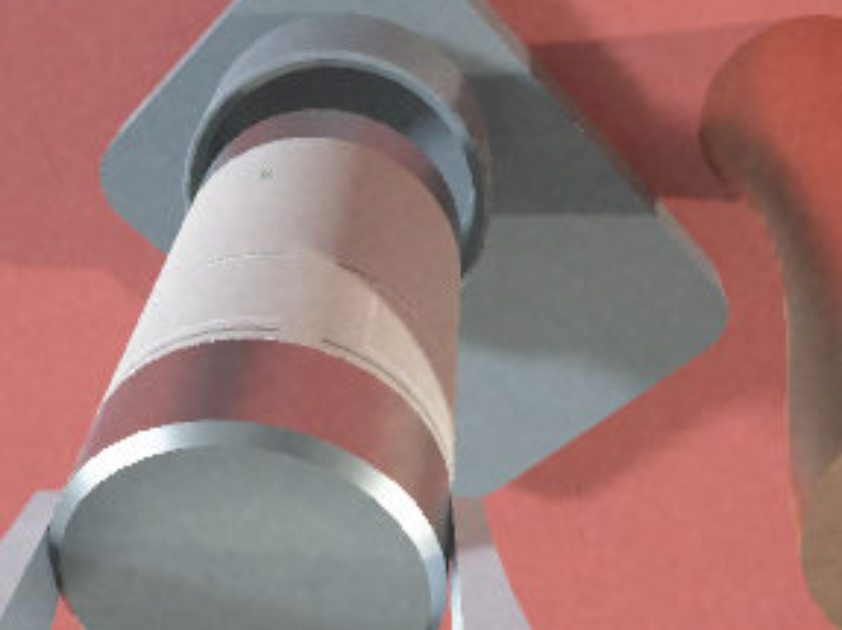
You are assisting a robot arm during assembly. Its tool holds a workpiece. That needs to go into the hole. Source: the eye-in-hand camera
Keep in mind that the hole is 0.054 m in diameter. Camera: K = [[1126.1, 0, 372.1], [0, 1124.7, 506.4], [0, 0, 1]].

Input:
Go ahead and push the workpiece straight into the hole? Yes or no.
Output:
Yes. It's lined up and straight, so slide it straight in.
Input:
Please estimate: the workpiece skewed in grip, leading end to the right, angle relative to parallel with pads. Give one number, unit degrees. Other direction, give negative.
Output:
3
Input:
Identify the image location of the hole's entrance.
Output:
[336, 209]
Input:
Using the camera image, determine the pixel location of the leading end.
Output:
[328, 236]
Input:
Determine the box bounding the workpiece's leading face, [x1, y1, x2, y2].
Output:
[207, 116, 450, 341]
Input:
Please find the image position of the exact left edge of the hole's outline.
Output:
[200, 174]
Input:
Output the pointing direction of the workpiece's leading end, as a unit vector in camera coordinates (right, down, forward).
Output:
[0.08, -0.65, 0.76]
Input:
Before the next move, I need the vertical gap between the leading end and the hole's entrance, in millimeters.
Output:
12
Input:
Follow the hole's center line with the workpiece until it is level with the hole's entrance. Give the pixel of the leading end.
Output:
[334, 208]
